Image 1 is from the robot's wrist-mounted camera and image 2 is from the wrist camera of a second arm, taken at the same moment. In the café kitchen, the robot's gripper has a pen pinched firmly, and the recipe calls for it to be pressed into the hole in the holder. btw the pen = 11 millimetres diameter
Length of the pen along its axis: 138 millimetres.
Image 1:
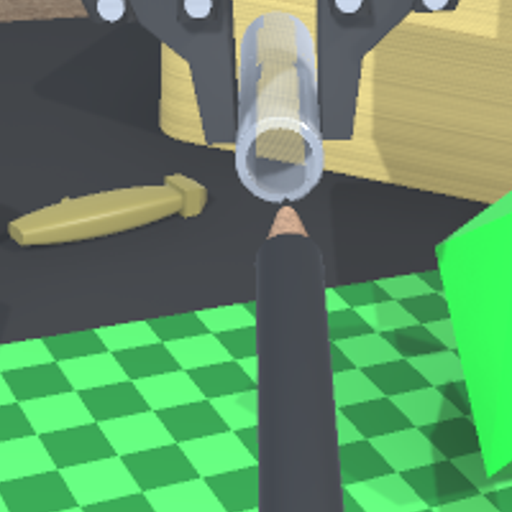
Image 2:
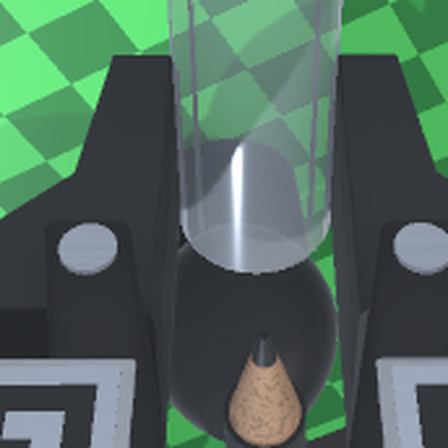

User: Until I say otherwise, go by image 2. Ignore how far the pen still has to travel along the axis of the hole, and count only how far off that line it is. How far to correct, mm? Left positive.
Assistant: 1.0 mm

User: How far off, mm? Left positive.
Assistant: -1.0 mm

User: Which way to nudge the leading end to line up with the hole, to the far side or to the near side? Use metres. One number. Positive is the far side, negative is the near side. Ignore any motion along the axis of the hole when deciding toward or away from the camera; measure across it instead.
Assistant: 0.0014

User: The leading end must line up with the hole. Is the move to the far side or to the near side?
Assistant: Far side

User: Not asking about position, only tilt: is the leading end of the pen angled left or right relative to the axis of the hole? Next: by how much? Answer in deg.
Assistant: 0.5° left

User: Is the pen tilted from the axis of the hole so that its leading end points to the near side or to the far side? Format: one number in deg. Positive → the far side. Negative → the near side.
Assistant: -6.0

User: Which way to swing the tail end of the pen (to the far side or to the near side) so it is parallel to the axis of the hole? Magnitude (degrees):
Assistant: 6.0° to the near side
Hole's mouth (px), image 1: (279, 161)
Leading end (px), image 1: (286, 200)
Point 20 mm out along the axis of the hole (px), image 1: (280, 207)
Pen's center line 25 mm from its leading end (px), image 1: (290, 282)
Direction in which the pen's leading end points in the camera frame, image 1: [-0.04, -0.73, 0.68]
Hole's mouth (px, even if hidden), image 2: (255, 213)
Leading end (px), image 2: (263, 335)
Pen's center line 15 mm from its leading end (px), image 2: (264, 395)
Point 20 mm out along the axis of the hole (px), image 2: (255, 323)
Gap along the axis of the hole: 0.0205 m
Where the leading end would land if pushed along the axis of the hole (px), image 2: (264, 223)
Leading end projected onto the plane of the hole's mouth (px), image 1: (284, 154)

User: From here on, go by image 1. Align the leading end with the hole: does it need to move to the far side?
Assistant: Yes

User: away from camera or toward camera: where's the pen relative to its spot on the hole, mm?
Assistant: toward camera, 1.4 mm

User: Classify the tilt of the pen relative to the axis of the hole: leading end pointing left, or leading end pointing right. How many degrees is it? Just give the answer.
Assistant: 0.6° left
